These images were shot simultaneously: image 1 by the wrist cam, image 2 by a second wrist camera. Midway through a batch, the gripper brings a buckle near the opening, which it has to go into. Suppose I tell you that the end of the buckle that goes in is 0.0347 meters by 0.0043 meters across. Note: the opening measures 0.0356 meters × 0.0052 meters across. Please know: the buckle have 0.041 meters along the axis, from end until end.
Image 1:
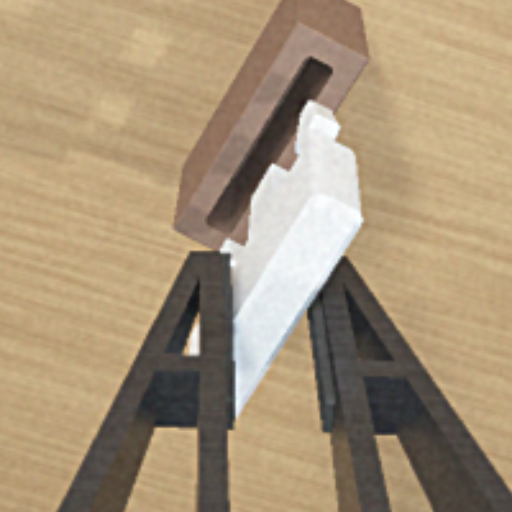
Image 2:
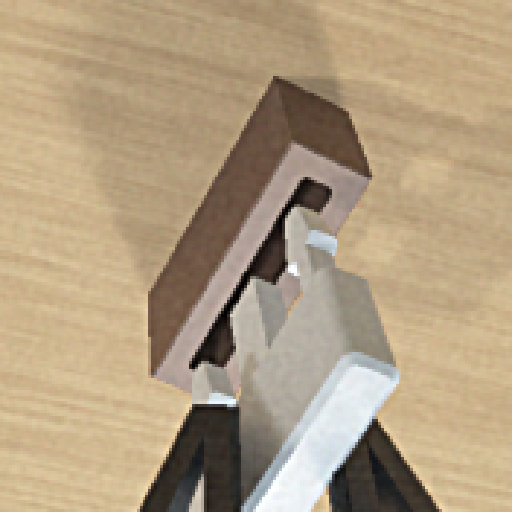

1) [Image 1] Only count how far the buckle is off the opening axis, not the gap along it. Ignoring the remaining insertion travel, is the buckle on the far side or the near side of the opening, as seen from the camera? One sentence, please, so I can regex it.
It is on the far side.
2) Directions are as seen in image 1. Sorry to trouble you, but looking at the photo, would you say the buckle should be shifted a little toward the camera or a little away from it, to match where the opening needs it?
toward
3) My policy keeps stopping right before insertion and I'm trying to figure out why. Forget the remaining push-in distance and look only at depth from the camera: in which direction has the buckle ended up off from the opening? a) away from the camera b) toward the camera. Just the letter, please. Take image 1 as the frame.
a
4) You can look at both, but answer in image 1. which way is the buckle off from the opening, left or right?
right
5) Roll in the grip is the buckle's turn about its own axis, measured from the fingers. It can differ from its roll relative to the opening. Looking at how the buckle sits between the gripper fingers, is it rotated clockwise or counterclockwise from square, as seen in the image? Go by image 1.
Clockwise
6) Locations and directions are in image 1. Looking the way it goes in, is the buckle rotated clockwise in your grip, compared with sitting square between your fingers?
Yes
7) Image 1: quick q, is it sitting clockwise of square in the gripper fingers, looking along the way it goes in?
yes
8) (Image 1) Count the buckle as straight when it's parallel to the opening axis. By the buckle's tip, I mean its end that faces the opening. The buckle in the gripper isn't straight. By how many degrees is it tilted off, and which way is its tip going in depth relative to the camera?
2°, tip away from the camera
